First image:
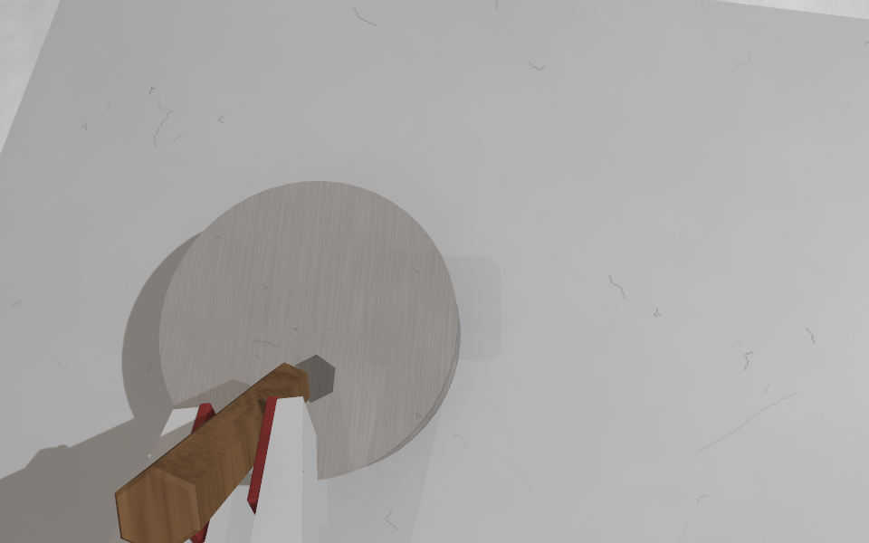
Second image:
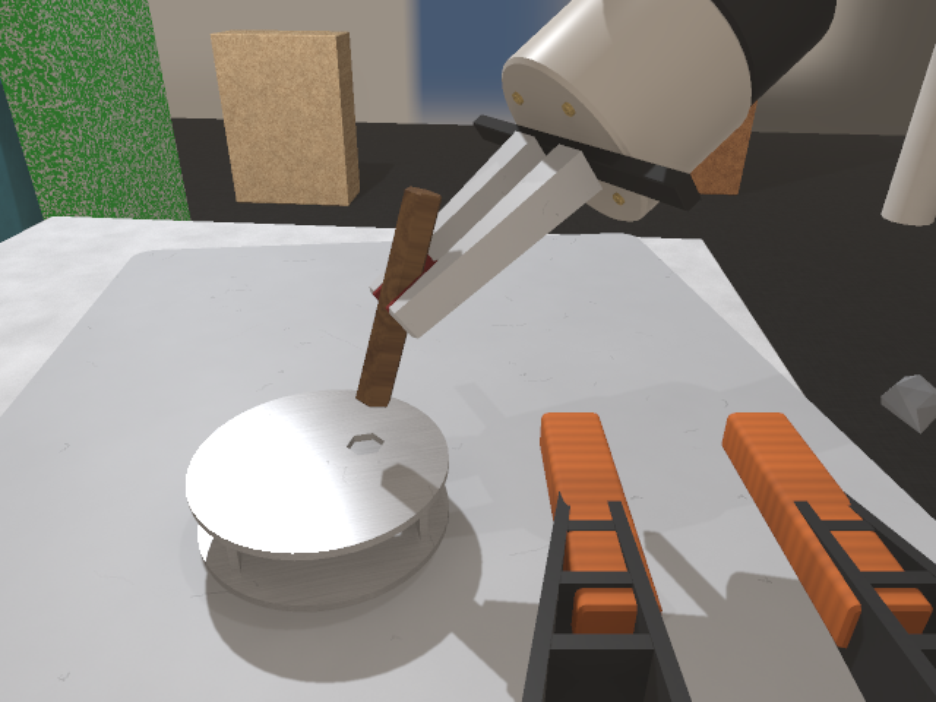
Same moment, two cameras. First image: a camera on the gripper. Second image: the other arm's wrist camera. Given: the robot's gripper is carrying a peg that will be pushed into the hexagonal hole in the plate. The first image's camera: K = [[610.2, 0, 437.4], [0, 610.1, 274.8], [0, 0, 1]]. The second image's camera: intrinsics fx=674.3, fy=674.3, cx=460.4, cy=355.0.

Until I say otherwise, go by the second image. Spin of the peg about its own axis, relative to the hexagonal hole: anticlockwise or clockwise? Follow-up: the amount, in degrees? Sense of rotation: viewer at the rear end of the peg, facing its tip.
9° anticlockwise

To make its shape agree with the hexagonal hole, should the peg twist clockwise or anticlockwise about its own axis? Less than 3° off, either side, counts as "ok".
Clockwise

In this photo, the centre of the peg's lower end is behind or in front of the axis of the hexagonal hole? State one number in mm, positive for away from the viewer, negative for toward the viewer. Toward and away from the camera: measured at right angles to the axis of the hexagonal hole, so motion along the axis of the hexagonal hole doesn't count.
-1.0

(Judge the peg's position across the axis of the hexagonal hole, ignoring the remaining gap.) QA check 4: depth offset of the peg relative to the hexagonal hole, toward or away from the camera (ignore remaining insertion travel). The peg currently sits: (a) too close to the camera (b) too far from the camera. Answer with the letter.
a

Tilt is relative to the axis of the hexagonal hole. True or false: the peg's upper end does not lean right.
false

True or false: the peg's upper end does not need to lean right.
true

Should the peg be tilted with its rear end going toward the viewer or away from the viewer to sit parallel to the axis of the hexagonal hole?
Toward
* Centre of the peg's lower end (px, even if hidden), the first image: (287, 386)
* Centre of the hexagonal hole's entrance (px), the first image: (313, 378)
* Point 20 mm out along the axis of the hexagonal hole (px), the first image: (294, 373)
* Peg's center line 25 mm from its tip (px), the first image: (261, 411)
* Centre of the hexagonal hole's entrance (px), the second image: (365, 443)
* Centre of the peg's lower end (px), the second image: (372, 400)
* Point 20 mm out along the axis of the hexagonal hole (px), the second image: (362, 401)
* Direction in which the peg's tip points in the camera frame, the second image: [-0.26, 0.91, 0.33]
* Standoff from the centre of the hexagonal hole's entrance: 20.5 mm
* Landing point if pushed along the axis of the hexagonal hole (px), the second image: (375, 444)
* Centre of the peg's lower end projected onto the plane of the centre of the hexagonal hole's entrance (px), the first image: (307, 390)

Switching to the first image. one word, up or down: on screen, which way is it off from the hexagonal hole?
down

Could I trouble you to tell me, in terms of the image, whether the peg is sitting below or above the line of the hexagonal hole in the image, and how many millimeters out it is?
Below, 4.0 mm

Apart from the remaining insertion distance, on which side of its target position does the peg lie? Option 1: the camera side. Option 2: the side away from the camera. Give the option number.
2

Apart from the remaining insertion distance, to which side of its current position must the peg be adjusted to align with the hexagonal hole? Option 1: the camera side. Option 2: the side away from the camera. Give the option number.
1

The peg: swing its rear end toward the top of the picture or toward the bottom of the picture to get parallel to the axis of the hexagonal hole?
Up

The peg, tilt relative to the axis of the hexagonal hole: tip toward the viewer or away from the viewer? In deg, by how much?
8° away

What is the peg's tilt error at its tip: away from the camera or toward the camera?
The tip is off by 8° away from the camera.
